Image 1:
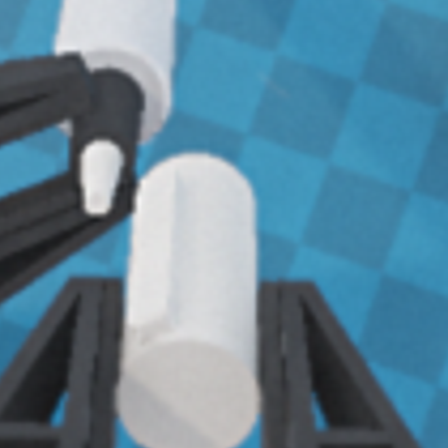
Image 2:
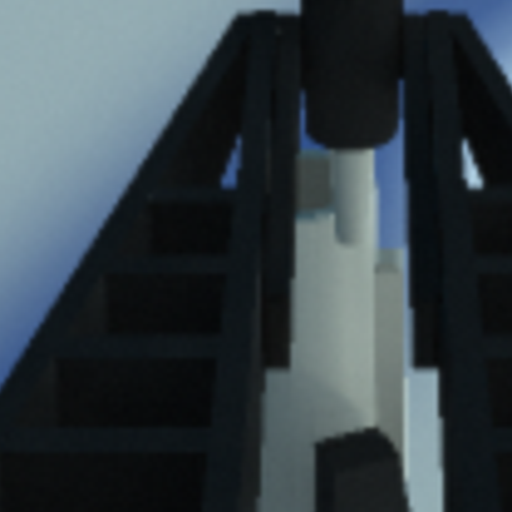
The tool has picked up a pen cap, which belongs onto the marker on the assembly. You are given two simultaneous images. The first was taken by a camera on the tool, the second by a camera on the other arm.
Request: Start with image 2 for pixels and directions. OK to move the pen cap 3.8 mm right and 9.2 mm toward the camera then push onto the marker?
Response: Yes. It's already straight, so go ahead.
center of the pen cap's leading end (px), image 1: (195, 207)
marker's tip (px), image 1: (97, 203)
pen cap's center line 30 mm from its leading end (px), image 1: (189, 363)
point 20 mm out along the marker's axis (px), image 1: (85, 304)
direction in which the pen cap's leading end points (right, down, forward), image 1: [0.05, -0.43, 0.90]
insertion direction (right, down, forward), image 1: [0.04, -0.45, 0.89]
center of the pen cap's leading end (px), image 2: (306, 182)
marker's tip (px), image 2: (351, 238)
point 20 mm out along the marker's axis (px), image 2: (351, 442)
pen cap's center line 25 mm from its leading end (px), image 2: (313, 427)
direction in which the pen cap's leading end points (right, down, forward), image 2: [-0.02, -0.93, -0.37]
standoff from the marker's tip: 0.3 mm
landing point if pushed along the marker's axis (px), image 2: (306, 180)
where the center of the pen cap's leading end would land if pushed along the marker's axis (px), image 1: (195, 205)
